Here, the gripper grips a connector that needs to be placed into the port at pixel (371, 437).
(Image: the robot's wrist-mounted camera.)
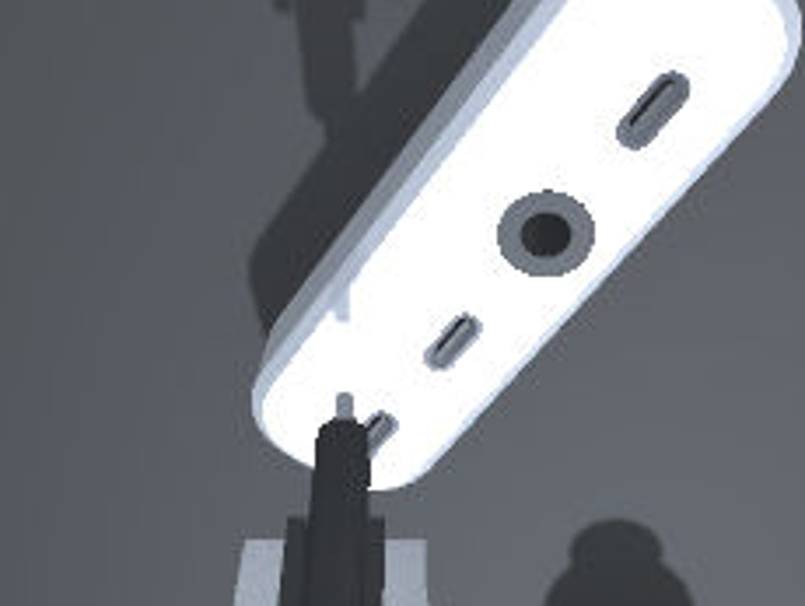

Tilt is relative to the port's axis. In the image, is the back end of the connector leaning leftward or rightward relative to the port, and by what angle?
Rightward, 5°
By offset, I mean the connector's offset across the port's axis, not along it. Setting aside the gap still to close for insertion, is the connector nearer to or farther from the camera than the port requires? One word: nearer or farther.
nearer
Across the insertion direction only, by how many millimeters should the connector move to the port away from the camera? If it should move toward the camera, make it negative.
+10.6 mm
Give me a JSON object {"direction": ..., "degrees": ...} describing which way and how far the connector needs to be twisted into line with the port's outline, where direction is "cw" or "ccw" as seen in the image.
{"direction": "cw", "degrees": 34}
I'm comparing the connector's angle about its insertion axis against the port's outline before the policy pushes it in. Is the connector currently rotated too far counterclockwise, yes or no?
Yes.
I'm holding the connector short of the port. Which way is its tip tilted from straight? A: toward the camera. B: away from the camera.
B
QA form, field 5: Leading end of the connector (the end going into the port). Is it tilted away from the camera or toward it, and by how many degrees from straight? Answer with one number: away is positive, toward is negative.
2°
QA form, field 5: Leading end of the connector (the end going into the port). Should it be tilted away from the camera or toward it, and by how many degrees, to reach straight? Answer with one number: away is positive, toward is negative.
-2°
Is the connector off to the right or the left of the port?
It's off to the left.
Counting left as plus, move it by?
-3.6 mm
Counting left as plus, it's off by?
3.6 mm
